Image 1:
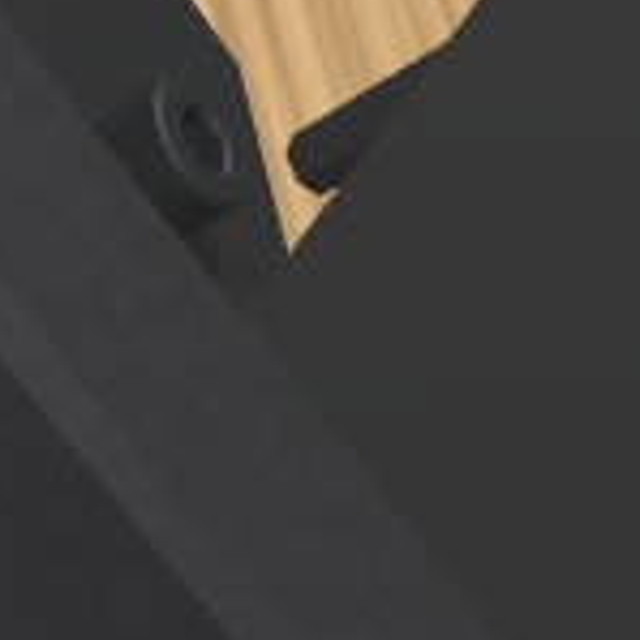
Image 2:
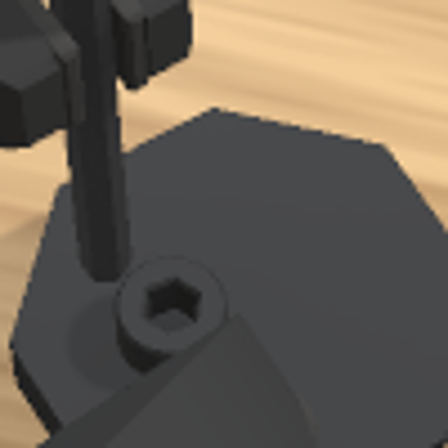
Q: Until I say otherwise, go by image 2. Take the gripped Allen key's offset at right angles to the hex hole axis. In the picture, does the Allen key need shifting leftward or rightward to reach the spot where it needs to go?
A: It needs shifting rightward.
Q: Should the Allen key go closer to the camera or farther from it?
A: Closer
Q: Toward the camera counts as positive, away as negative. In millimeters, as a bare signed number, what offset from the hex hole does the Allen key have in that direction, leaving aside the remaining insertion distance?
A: -1.4
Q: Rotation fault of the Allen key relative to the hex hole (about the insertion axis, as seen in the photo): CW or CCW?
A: CW
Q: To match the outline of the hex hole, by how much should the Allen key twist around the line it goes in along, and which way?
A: Anticlockwise, 19°.
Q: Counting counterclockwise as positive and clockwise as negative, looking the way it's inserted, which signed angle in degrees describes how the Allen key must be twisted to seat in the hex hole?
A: 19°
